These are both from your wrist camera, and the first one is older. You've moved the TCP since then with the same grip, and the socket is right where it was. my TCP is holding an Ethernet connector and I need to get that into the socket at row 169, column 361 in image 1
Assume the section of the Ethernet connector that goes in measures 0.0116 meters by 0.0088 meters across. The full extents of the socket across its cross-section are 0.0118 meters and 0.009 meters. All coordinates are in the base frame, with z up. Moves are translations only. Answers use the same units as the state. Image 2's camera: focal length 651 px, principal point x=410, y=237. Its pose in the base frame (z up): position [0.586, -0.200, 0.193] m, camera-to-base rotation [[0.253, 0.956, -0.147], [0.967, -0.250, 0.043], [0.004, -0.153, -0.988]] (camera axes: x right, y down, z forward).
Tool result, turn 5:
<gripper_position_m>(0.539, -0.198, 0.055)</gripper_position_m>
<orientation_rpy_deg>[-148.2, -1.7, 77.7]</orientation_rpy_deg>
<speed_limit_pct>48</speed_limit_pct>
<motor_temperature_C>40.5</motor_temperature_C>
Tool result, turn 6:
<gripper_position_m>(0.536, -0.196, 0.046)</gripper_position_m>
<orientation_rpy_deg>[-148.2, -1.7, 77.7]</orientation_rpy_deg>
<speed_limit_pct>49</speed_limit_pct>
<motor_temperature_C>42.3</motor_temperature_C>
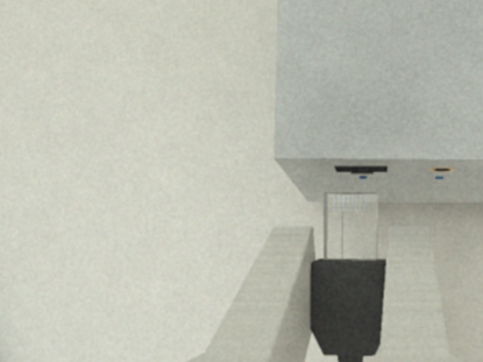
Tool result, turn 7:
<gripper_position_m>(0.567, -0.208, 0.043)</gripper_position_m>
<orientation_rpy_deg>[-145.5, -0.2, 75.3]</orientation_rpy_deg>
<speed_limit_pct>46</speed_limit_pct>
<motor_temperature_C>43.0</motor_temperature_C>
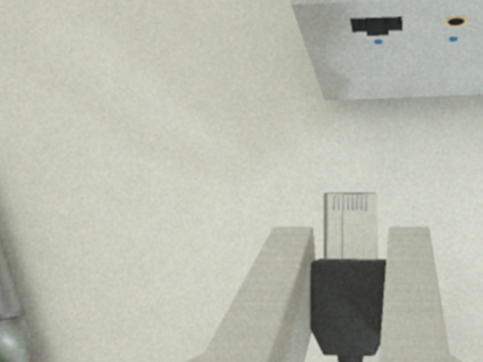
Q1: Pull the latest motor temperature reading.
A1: 43.0 C
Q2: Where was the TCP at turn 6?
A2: (0.536, -0.196, 0.046)
